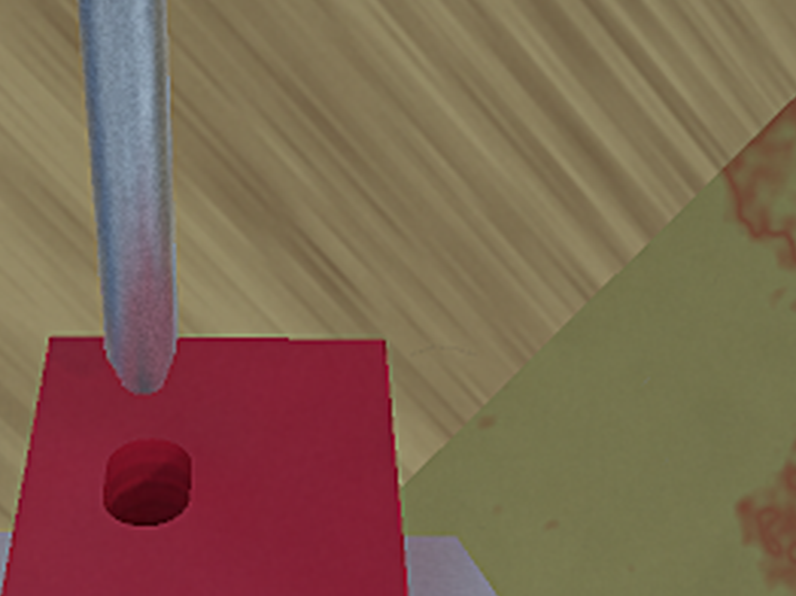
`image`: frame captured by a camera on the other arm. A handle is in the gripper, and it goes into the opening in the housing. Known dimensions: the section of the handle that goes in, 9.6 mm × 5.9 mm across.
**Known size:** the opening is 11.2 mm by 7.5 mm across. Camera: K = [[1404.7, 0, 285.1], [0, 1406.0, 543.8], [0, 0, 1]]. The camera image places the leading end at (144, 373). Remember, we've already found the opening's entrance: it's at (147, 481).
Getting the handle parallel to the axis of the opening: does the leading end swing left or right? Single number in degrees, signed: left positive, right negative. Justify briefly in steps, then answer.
Leading end at (144, 373)
30 mm back along its center line: (124, 39)
If it were straight, that would be at (122, 39)
The difference has a component of 2.6 px right
At about 14.09 px/mm, that's 2.6 / 14.09 = 0.2 mm
Its tail end leans asin(0.2 / 30) = 0° that way
Answer: 0
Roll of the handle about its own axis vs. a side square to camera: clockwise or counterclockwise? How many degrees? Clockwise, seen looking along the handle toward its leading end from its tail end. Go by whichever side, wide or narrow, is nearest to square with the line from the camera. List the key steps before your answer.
Across its leading end, its midline runs from (124, 372) to (165, 373)
Square to the camera, that would run from (124, 374) to (165, 372)
So it's rolled about 6° clockwise
Answer: clockwise, 6°
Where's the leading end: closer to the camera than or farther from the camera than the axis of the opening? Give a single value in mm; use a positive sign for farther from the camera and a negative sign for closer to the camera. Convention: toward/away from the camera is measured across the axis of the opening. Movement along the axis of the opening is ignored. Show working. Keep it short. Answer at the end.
Leading end at (144, 373), opening at (147, 481)
Gap along the axis ≈ 6.6 mm
Pushed straight in, it lands at (148, 431)
Its miss has a component of 49.8 px farther from the camera
Scale that way ≈ 7.54 px/mm
Offset = 49.8 / 7.54 = 6.6 mm
Answer: 6.6
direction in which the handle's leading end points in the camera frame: [-0.02, 0.71, 0.71]
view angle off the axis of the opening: 48°
